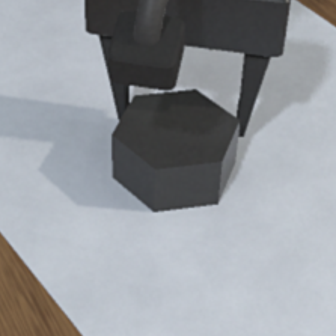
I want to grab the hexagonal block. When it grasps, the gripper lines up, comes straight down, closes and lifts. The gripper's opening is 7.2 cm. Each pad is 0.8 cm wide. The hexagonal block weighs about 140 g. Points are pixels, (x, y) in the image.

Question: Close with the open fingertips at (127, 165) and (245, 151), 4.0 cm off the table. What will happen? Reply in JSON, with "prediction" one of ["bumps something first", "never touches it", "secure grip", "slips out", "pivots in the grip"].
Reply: {"prediction": "never touches it"}
